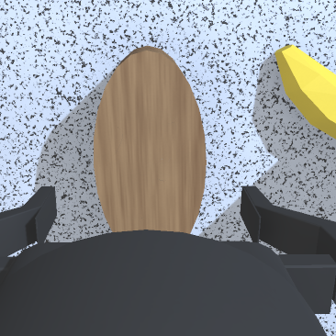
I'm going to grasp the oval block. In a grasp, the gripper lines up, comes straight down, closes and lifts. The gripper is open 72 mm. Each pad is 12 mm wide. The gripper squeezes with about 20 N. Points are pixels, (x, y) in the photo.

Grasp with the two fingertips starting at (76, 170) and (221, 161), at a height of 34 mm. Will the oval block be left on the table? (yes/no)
no
